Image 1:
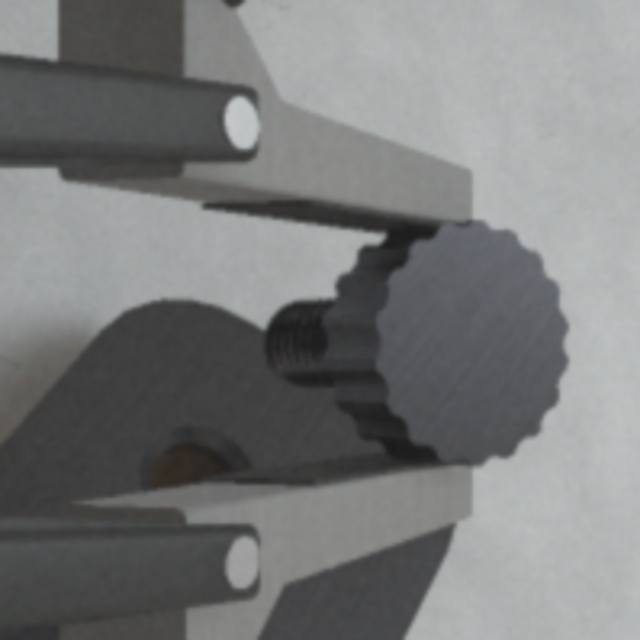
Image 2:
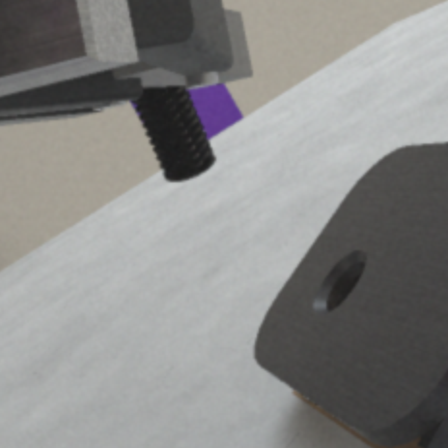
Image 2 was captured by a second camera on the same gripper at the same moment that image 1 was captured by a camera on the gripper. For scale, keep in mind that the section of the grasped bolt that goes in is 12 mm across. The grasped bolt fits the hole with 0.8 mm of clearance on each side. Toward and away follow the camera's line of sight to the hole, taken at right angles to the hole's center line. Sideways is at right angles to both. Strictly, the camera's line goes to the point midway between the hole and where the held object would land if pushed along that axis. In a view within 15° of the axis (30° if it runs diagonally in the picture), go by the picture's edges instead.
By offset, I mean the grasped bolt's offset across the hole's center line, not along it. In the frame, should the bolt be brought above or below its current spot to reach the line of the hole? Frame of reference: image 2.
Above
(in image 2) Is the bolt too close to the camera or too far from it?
Too close
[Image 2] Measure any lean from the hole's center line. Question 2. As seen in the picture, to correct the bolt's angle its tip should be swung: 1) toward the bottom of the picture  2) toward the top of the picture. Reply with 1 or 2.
2
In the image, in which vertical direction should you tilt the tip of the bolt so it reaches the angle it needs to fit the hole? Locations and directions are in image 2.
Up
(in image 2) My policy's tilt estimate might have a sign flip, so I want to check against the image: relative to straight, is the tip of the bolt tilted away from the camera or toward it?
The tip is tilted away from the camera.
